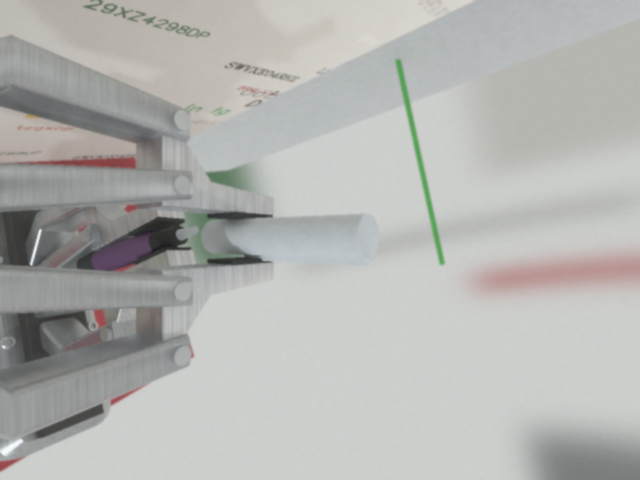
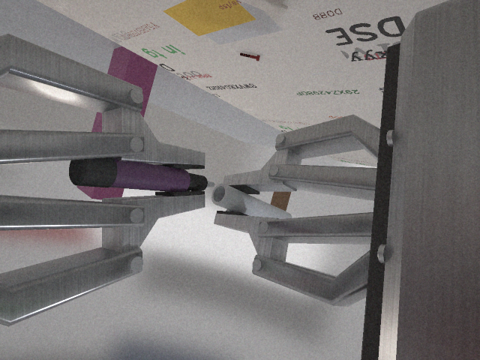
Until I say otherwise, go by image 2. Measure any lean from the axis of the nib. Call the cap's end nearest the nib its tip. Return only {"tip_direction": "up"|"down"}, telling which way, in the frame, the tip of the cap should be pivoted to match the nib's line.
{"tip_direction": "down"}
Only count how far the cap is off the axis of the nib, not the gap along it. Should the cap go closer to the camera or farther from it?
Closer
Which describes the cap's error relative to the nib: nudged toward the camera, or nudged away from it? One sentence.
It's nudged away from the camera.
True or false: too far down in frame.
True
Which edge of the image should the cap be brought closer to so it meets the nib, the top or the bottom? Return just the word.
top
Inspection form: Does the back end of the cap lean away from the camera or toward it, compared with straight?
The back end leans 9.6° toward the camera.
